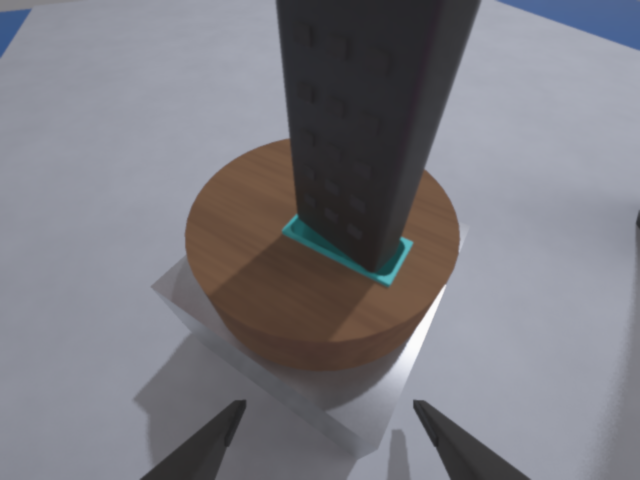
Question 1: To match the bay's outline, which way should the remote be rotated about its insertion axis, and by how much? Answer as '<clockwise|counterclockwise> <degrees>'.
counterclockwise 12

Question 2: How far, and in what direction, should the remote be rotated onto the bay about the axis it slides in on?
12 degrees counterclockwise

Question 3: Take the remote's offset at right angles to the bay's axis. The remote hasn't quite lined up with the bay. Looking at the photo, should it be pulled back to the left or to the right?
It should be pulled back to the right.
